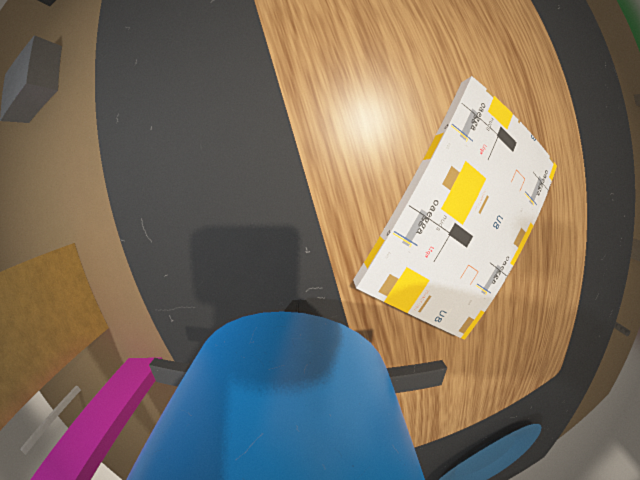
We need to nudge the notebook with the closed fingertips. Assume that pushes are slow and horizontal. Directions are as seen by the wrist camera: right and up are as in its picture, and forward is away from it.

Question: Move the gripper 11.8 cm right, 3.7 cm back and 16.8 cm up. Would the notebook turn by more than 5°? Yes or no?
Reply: No

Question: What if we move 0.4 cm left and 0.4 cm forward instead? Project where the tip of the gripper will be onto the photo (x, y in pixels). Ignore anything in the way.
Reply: (293, 305)
